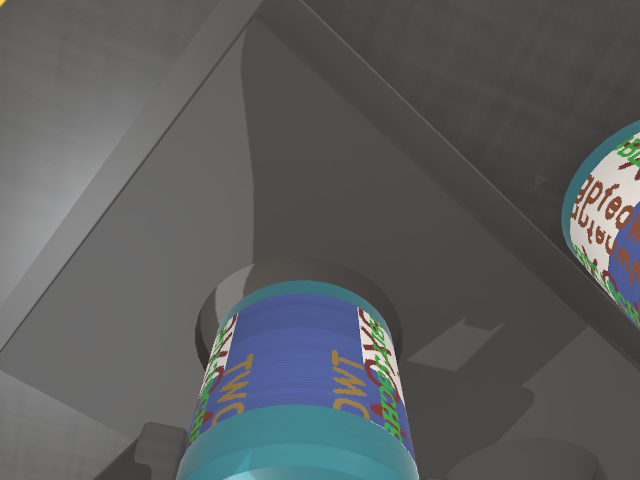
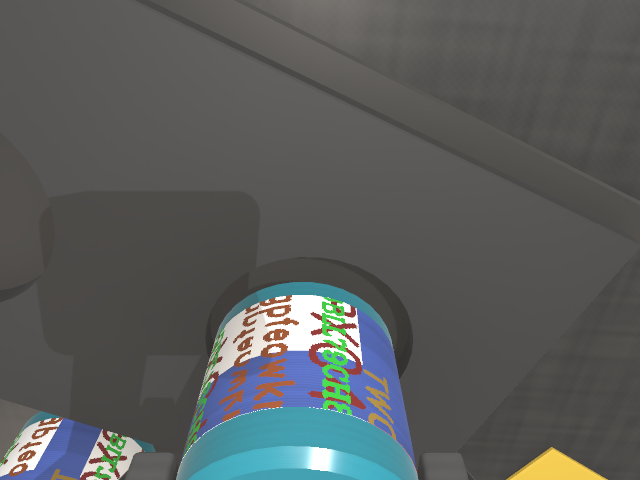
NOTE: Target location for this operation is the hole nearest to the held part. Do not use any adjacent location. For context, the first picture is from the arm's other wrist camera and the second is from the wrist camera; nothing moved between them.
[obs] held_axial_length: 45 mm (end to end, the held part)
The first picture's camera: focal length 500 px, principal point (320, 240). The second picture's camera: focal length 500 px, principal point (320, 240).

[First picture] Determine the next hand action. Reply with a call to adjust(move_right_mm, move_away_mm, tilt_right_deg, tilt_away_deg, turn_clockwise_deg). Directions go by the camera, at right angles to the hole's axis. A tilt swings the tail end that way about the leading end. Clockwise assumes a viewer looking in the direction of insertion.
adjust(-1.3, 0.0, 0, 0, 0)
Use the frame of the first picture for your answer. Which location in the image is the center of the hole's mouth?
(299, 345)
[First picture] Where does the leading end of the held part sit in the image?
(304, 349)
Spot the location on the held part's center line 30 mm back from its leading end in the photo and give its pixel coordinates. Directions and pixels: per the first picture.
(299, 460)
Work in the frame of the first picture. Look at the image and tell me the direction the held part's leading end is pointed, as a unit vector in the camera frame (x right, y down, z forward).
[0.00, -0.48, 0.88]
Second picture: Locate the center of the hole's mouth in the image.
(309, 346)
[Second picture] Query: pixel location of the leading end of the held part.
(303, 350)
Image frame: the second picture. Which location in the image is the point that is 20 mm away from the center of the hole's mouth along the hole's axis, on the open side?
(307, 412)
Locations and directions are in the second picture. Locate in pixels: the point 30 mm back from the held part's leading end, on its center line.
(299, 461)
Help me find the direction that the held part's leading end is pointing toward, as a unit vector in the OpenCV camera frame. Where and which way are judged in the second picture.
[0.00, -0.48, 0.88]
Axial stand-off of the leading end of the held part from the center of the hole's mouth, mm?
1 mm
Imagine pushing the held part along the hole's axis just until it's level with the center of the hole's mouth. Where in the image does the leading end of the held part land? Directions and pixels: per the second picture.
(304, 347)
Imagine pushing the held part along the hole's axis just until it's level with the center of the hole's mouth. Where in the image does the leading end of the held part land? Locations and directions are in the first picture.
(304, 345)
